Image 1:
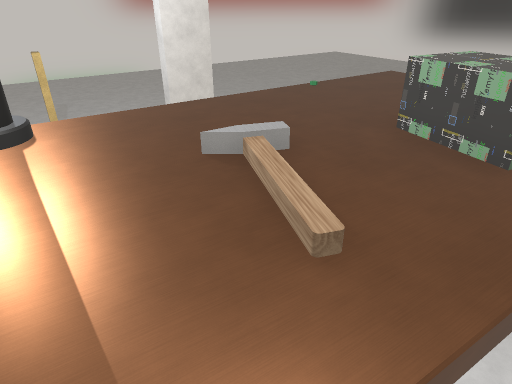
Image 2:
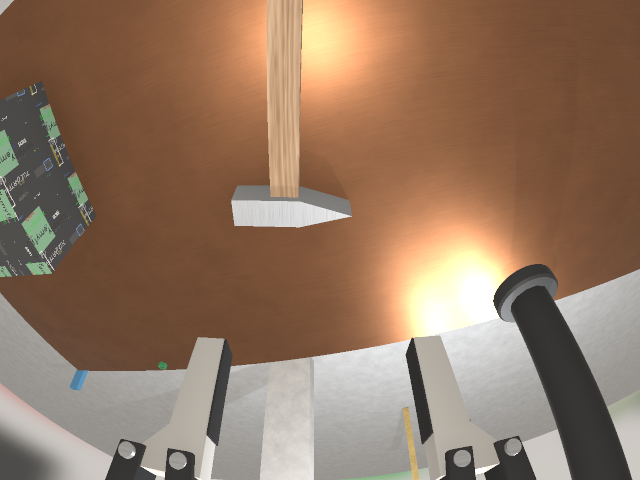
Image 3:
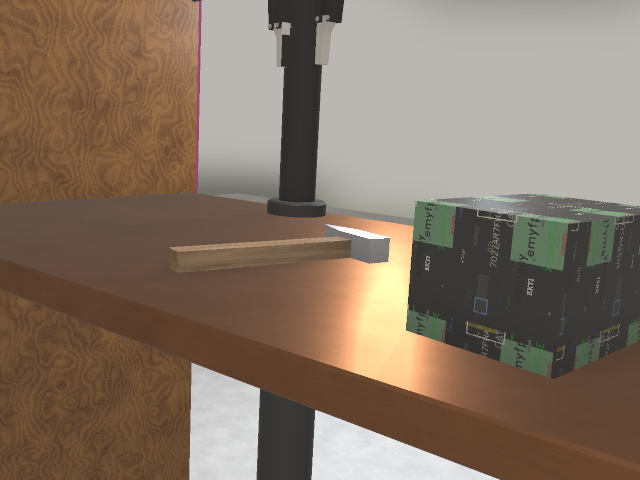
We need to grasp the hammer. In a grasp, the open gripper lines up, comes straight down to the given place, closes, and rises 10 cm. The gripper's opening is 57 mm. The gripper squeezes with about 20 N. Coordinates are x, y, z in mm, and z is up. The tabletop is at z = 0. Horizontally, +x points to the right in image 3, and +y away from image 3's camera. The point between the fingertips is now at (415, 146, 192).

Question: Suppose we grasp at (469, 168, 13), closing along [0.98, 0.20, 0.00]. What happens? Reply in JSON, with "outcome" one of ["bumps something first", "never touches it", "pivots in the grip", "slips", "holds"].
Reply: {"outcome": "holds"}
